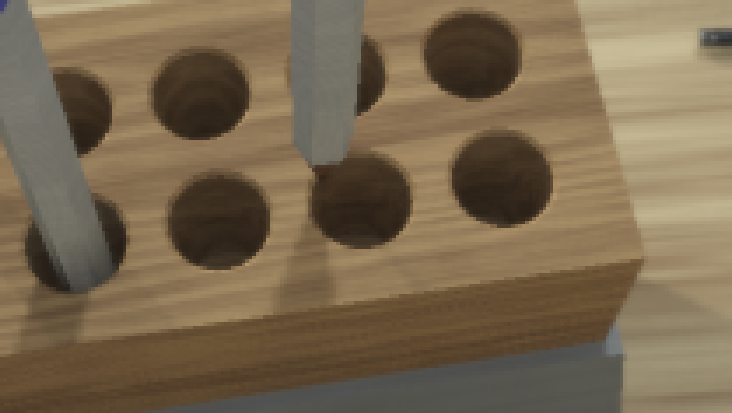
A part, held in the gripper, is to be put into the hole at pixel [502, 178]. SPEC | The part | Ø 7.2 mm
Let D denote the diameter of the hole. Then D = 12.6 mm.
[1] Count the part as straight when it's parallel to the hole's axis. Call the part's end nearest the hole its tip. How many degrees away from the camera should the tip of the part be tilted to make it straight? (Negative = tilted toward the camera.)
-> -4°
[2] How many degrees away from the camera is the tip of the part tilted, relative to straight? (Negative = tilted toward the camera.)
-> 4°
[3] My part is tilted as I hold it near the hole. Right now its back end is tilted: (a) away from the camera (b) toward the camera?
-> b
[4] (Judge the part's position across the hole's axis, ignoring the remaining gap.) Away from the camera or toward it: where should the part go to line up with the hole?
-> Away from it
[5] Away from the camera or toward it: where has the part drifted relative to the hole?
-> Toward it
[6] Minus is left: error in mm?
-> -22 mm
